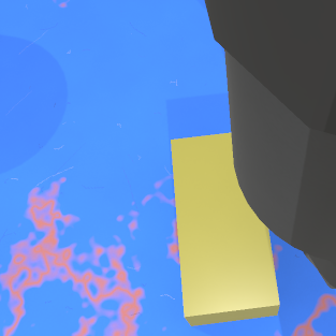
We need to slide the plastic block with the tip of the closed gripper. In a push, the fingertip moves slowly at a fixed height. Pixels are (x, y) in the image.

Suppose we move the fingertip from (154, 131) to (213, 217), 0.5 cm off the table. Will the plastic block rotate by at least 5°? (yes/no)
no
